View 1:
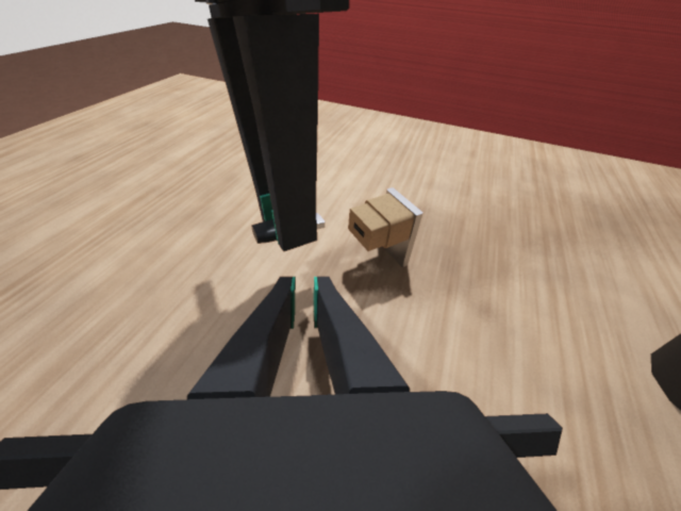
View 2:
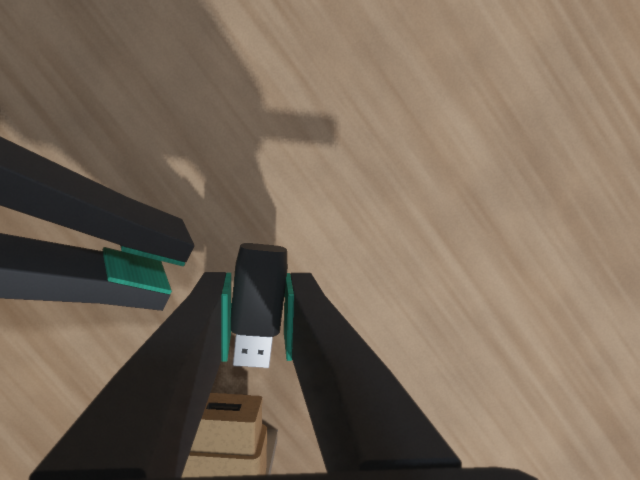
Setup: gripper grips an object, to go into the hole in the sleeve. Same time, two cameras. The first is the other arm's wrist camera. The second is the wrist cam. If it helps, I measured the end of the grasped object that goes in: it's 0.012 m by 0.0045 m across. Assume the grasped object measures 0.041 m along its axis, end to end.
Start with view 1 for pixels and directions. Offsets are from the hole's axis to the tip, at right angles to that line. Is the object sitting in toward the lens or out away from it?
out
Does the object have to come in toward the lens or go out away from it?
in
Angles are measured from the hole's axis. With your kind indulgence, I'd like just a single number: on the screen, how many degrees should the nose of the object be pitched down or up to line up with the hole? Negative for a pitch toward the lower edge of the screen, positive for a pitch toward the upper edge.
+5.4°
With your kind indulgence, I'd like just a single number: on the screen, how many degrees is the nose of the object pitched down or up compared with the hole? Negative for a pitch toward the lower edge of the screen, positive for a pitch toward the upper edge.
-5.4°
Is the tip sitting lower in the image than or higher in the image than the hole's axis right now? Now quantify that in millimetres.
Higher, 13.1 mm
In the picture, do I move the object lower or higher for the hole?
Move it lower in the picture.
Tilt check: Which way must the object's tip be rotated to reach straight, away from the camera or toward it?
The tip must be rotated 2.2° away from the camera.
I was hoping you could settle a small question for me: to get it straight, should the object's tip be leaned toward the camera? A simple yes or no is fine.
No
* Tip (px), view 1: (321, 220)
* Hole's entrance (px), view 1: (359, 229)
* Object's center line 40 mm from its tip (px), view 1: (256, 233)
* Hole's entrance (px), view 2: (224, 406)
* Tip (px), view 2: (251, 363)
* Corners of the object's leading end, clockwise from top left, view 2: (233, 359), (268, 361), (269, 368), (232, 365)
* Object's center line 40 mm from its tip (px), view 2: (263, 251)
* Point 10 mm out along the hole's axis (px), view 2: (224, 381)
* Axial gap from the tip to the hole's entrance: 21.3 mm
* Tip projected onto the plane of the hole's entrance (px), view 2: (250, 420)
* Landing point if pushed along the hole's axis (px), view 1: (351, 210)
